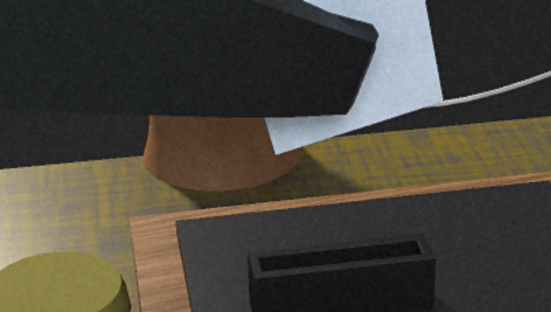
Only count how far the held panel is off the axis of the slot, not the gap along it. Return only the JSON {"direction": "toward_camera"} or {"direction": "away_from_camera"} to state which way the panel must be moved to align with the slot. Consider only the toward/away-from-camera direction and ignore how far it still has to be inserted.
{"direction": "away_from_camera"}
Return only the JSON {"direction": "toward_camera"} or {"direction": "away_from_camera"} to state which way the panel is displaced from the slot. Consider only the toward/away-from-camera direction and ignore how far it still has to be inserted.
{"direction": "toward_camera"}
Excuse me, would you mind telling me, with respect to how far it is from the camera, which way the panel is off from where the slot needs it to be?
Too near the camera
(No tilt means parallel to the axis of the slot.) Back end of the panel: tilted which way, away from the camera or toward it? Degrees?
Toward the camera, 12°
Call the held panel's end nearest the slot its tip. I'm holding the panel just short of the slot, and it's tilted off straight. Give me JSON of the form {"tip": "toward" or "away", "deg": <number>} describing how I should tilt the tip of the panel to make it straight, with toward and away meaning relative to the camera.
{"tip": "toward", "deg": 12}
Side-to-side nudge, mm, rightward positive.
-4 mm
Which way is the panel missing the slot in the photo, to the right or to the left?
It's missing it to the right.
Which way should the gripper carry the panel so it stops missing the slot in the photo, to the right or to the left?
It should carry it to the left.
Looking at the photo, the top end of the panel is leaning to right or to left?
left
